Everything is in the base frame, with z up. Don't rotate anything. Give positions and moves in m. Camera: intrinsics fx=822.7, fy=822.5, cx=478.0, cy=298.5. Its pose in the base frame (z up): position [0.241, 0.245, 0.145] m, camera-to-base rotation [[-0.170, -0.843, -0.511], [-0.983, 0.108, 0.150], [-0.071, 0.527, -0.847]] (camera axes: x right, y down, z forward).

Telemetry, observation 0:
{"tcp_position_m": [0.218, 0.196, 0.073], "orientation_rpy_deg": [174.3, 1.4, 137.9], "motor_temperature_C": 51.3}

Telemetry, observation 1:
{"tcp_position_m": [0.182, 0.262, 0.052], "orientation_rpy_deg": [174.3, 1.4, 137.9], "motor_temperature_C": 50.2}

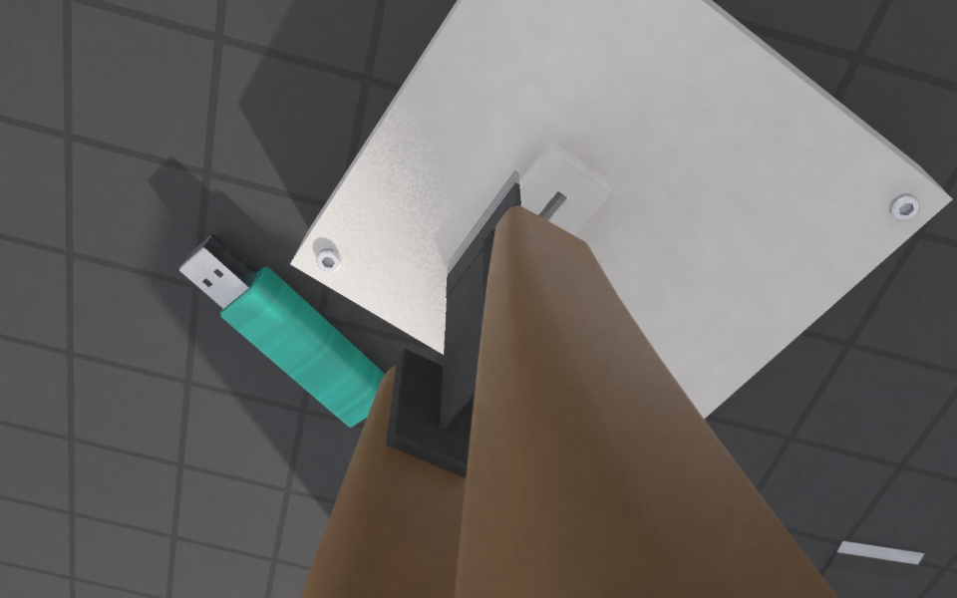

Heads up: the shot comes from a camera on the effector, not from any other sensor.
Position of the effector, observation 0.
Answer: [0.218, 0.196, 0.073]

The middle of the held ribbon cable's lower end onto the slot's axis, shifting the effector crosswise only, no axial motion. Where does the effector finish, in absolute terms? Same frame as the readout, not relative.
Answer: [0.173, 0.256, 0.052]

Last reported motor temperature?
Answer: 50.2 C
